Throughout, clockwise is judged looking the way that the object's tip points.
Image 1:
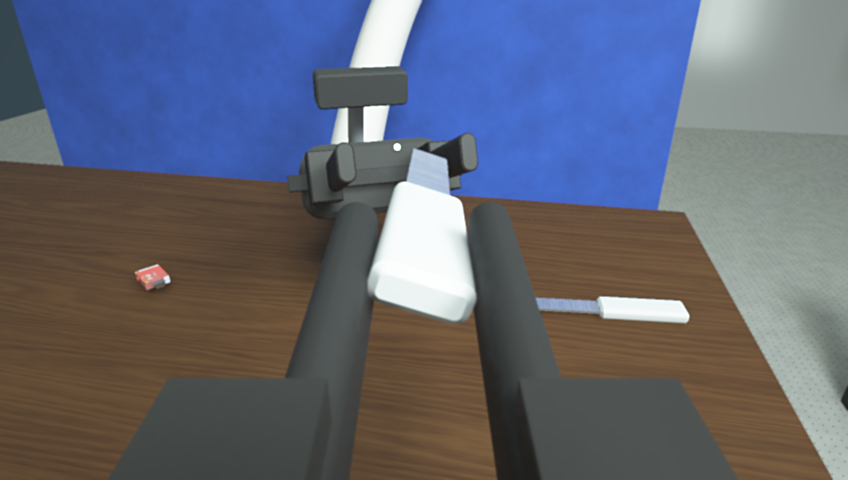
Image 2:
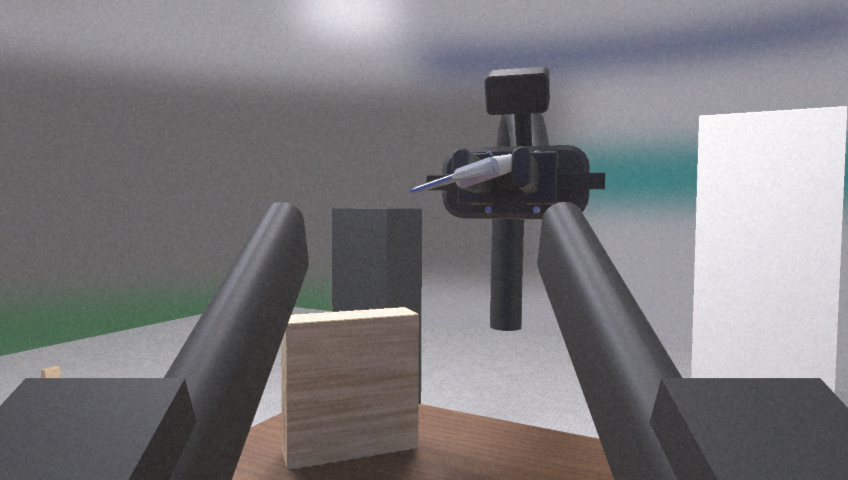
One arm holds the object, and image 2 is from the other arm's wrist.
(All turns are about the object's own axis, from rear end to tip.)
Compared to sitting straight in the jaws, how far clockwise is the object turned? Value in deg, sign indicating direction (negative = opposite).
18
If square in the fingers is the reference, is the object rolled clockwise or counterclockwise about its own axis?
clockwise
